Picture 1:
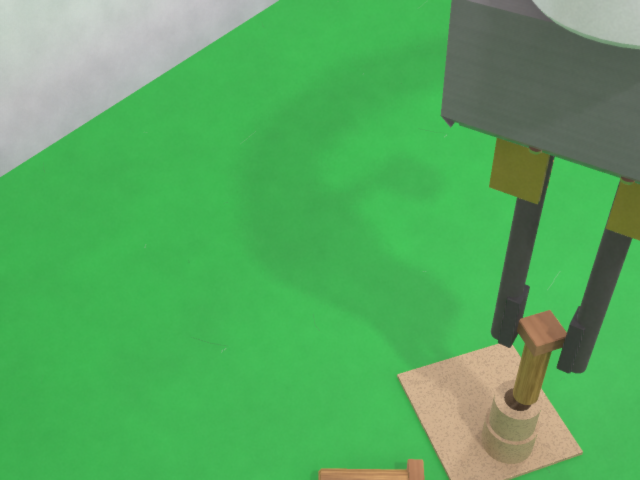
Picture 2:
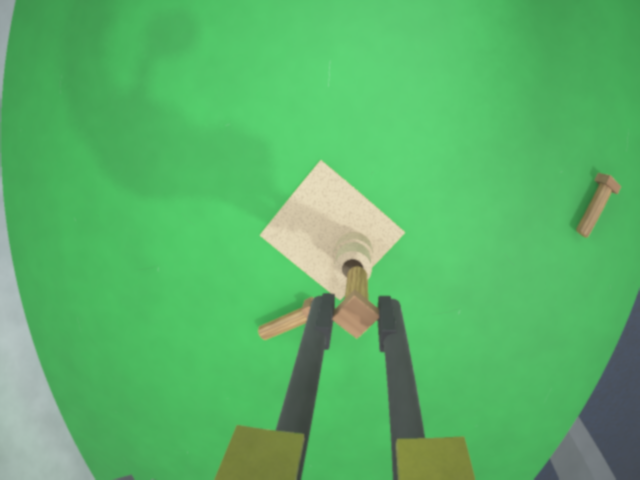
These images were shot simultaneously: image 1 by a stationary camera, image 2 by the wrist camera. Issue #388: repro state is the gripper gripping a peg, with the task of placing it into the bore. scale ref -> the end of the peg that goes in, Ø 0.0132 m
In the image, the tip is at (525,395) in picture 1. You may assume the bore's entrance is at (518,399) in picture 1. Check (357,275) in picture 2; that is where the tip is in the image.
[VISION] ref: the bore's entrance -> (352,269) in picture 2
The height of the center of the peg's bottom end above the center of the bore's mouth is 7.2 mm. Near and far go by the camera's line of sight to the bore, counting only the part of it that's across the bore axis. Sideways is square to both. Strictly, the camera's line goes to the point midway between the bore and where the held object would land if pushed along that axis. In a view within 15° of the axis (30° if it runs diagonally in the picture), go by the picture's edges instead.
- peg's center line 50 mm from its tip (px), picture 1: (541,335)
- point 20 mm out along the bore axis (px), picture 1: (524,377)
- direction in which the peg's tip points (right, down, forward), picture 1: [0.02, 0.72, 0.70]
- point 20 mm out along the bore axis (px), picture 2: (352,281)
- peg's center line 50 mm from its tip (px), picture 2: (355,312)
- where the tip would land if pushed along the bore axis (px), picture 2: (357,271)
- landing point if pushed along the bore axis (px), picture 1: (523,403)

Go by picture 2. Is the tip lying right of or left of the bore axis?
right

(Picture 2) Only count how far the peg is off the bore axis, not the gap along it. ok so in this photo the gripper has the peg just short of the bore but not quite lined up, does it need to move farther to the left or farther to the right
farther to the left
